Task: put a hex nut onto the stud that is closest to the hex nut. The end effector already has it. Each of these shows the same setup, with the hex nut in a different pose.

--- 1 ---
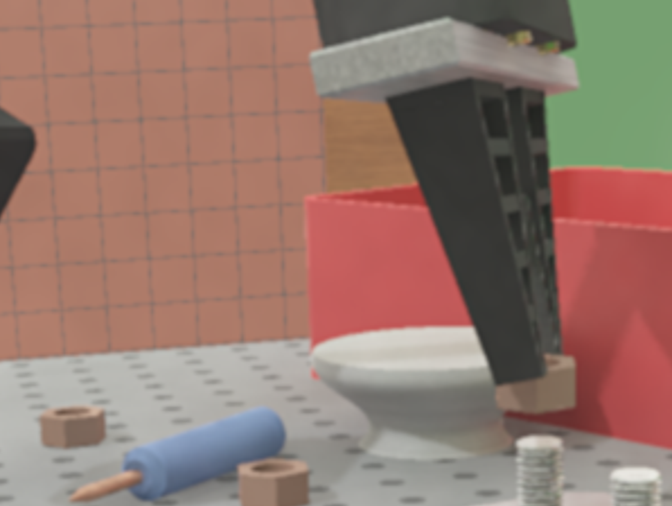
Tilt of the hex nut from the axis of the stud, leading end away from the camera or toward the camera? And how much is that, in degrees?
1 degree away
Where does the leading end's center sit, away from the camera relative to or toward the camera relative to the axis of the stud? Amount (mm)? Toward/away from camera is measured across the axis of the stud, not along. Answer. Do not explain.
6.8 mm toward
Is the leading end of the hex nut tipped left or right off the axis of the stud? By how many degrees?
1 degree right
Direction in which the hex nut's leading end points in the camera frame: [0.05, 0.96, 0.28]
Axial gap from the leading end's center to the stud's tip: 8.0 mm

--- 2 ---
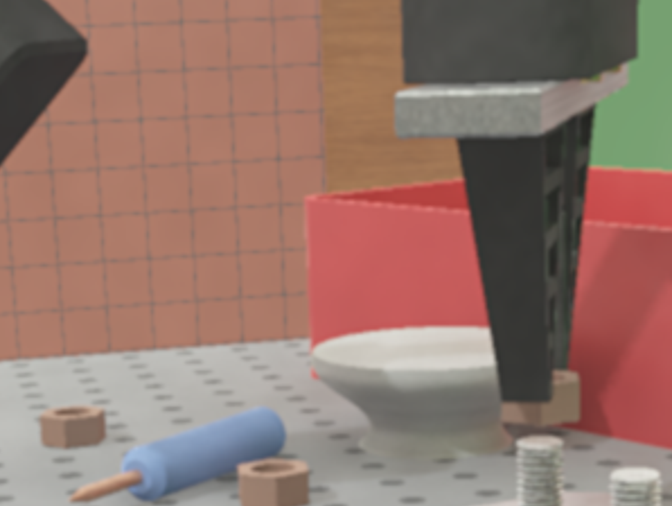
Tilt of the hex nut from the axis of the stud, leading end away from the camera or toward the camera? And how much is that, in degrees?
0 degrees
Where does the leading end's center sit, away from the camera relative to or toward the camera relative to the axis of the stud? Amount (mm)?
0.0 mm
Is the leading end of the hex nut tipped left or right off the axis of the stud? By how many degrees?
0 degrees
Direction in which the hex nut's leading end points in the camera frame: [0.04, 0.97, 0.26]
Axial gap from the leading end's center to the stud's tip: 4.2 mm

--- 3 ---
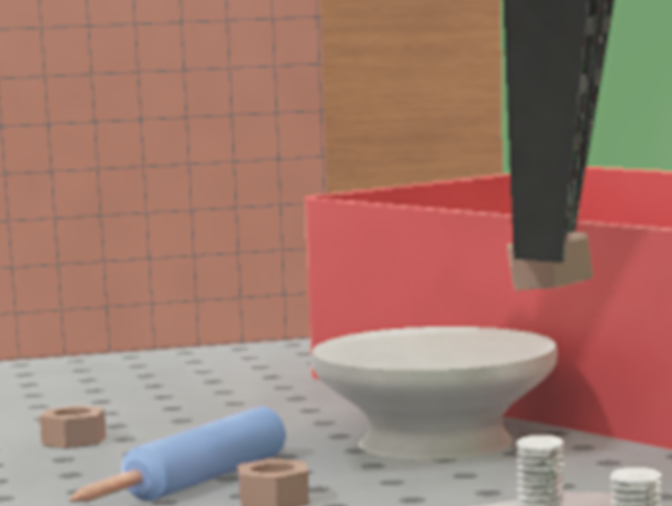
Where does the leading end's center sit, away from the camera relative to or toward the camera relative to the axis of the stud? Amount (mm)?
3.0 mm toward
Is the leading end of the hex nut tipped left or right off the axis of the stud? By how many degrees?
7 degrees right
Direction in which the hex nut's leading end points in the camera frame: [0.16, 0.95, 0.25]
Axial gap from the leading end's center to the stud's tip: 27.5 mm

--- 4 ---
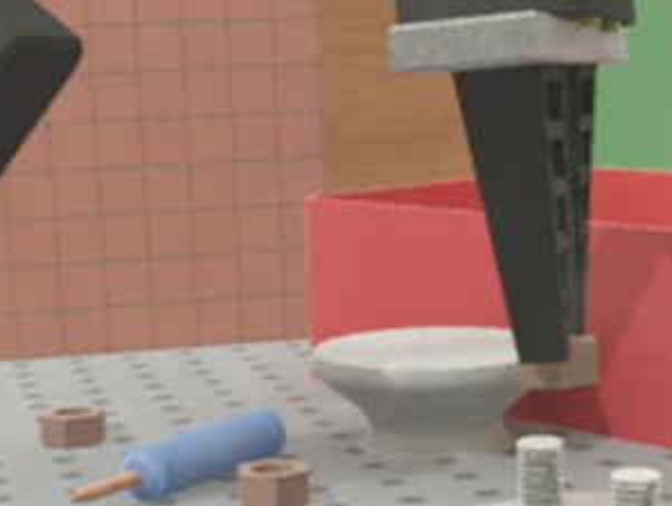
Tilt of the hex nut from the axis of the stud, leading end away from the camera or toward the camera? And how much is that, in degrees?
3 degrees toward
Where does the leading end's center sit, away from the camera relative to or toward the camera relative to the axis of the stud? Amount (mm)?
3.9 mm toward
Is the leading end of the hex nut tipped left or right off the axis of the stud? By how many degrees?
4 degrees right
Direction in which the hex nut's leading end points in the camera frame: [0.10, 0.97, 0.20]
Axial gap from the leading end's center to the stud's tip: 10.9 mm

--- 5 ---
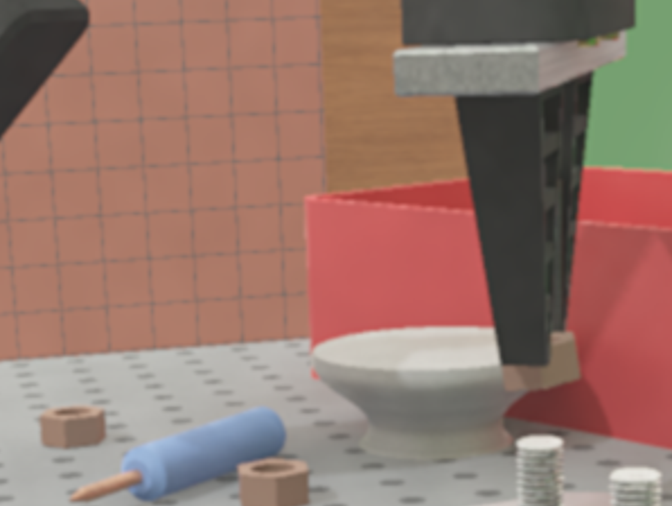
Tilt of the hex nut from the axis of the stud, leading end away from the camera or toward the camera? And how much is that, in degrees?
0 degrees
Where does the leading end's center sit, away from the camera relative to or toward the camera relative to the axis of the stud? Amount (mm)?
4.5 mm away
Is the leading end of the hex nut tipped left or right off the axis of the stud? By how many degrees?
9 degrees right
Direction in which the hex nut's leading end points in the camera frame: [0.18, 0.95, 0.24]
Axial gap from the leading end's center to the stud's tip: 9.5 mm

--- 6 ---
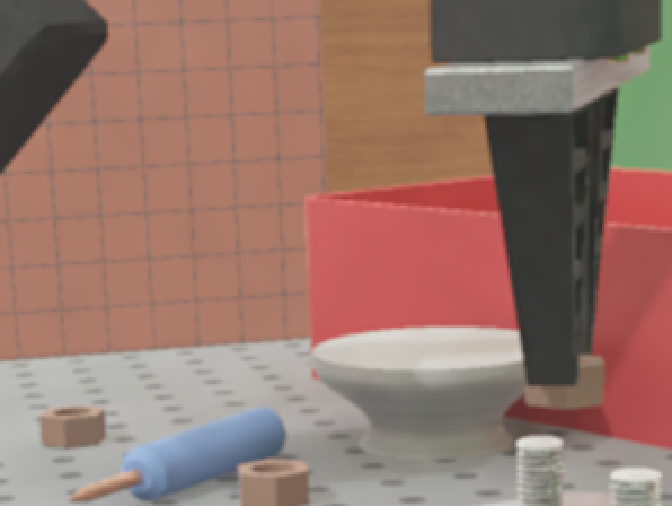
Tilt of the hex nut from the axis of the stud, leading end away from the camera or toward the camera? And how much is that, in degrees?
1 degree toward
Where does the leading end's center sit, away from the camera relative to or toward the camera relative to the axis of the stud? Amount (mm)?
0.5 mm toward
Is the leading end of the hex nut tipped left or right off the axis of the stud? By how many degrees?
1 degree left
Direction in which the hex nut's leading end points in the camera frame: [0.02, 0.97, 0.25]
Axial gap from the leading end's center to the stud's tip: 7.0 mm

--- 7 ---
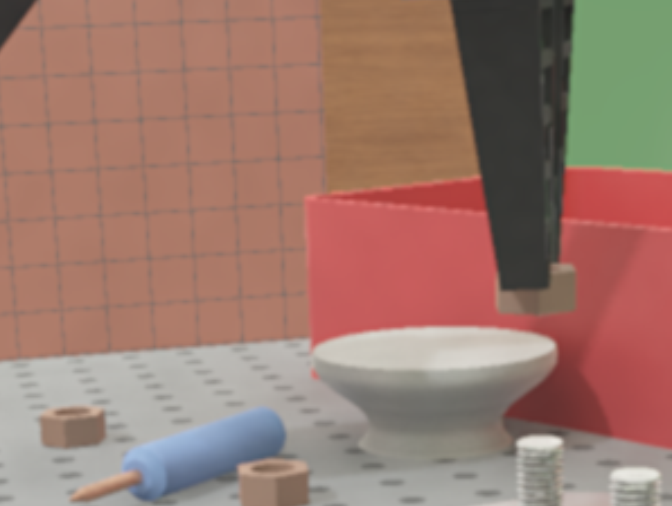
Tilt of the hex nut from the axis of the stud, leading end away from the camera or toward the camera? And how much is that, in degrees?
0 degrees
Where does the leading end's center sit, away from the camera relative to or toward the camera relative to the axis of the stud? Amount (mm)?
1.8 mm away
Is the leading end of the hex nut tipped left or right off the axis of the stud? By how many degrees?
0 degrees
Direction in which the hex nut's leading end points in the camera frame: [0.04, 0.97, 0.26]
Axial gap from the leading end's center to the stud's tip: 22.3 mm

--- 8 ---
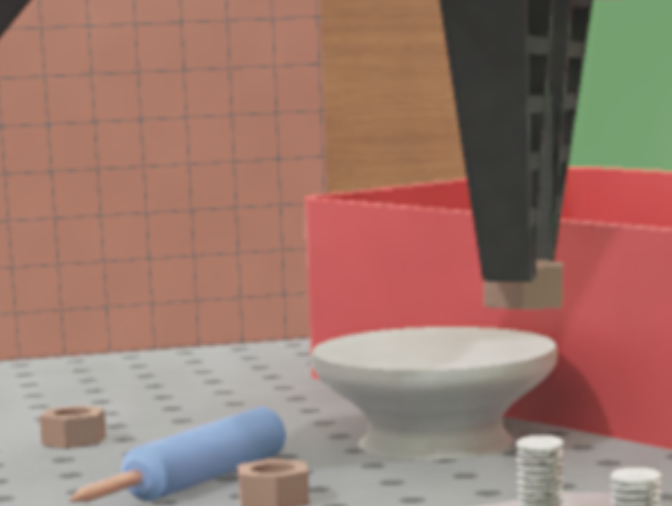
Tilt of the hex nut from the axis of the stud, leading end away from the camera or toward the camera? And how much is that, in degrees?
2 degrees toward
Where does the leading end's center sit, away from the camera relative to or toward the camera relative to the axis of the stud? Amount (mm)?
2.3 mm toward
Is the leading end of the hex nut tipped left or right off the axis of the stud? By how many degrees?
1 degree left
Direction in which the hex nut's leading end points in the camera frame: [0.01, 0.98, 0.22]
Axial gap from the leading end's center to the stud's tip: 23.6 mm
